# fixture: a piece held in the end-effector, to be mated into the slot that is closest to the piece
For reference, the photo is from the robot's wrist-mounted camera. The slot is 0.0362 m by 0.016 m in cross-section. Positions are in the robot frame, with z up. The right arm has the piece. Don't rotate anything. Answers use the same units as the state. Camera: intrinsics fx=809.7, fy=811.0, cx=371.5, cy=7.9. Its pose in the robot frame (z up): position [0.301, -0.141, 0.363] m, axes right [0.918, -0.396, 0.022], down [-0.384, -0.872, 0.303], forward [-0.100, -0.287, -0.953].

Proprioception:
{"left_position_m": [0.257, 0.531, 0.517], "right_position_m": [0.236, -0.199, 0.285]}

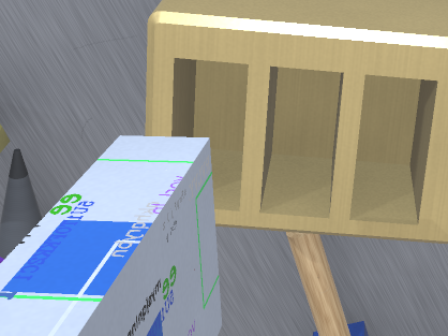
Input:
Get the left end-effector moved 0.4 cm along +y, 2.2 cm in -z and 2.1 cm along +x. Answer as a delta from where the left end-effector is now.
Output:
[0.021, 0.004, -0.022]
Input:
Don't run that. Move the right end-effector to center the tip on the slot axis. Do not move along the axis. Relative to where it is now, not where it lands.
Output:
[-0.003, -0.002, 0.000]
